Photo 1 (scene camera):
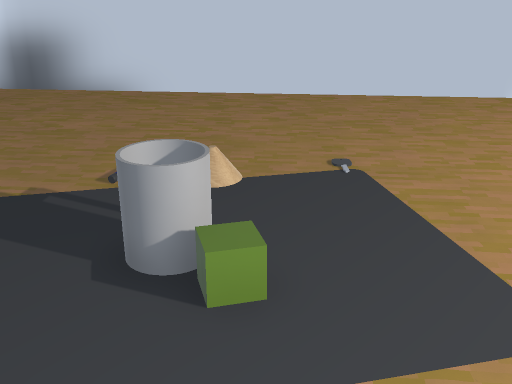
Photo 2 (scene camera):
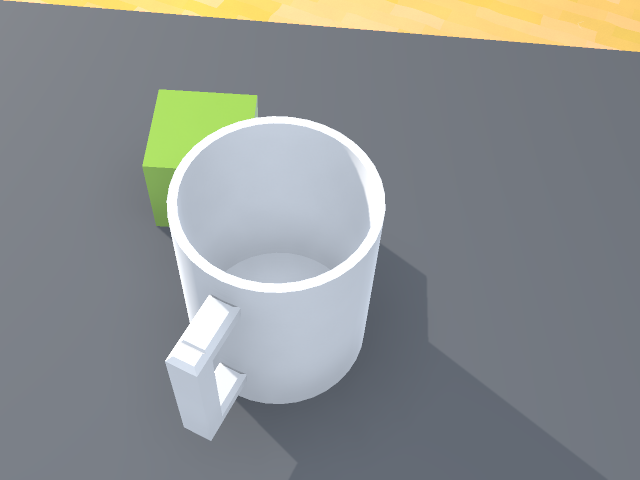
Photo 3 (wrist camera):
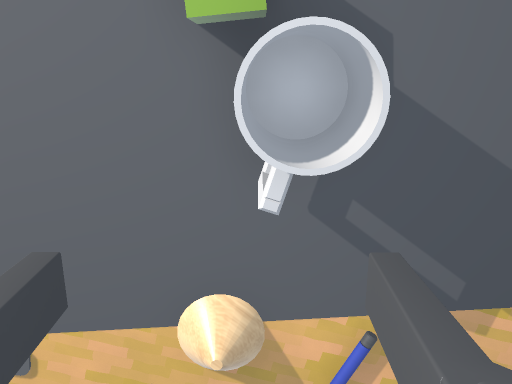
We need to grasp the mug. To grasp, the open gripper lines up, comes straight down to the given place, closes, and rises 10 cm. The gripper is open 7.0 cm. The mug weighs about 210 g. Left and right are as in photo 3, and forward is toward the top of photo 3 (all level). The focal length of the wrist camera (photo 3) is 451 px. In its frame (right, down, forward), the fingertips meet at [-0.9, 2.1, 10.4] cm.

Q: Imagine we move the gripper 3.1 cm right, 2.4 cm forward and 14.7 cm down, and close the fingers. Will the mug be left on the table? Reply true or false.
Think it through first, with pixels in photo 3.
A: Open fingertips: [231, 109] and [363, 109]
Their height above the table: 7.3 cm
Way in: a finger hits the mug at [374, 127].
Answer: true

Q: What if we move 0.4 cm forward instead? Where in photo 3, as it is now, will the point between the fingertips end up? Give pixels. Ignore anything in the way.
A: [215, 264]

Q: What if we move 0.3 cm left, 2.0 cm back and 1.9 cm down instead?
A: [212, 312]
